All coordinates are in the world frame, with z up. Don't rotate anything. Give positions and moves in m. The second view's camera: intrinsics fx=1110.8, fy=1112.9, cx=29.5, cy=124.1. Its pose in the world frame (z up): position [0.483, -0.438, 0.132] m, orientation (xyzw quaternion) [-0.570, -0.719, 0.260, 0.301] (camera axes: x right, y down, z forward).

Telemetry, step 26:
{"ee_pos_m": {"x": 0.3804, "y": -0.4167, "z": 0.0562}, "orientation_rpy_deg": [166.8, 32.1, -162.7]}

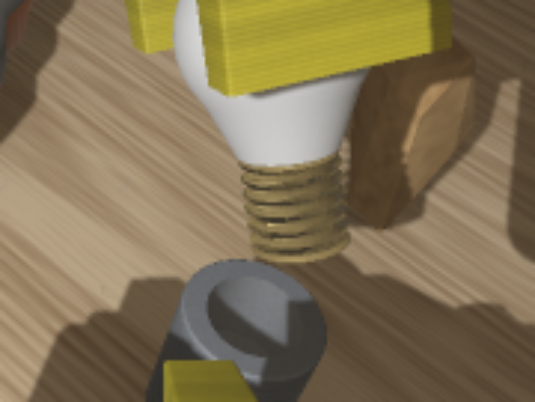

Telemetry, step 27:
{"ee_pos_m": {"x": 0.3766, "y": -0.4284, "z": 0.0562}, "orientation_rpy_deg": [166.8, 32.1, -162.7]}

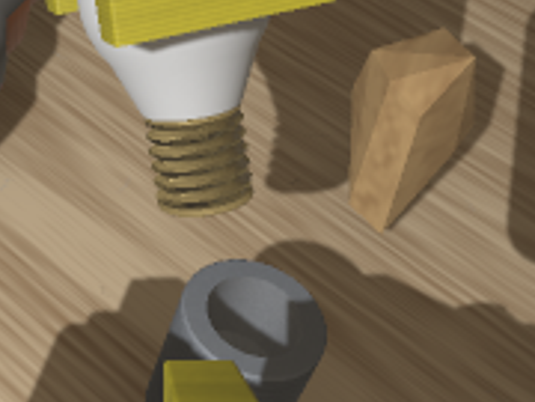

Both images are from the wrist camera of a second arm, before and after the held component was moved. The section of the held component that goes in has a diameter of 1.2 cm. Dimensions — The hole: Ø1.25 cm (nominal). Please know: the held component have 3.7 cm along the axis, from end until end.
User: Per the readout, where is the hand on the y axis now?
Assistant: -0.4284
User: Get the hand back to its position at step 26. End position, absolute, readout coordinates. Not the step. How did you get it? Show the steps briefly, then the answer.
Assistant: Now at {"x": 0.3766, "y": -0.4284, "z": 0.0562}
Move by {"x": 0.0038, "y": 0.0117, "z": 0.0000}
x: 0.3766 + 0.0038 = 0.3804
y: -0.4284 + 0.0117 = -0.4167
z: 0.0562 + 0.0000 = 0.0562
=> {"x": 0.3804, "y": -0.4167, "z": 0.0562}
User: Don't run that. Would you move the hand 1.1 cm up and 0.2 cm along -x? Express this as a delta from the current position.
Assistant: {"x": -0.0020, "y": 0.0000, "z": 0.0110}
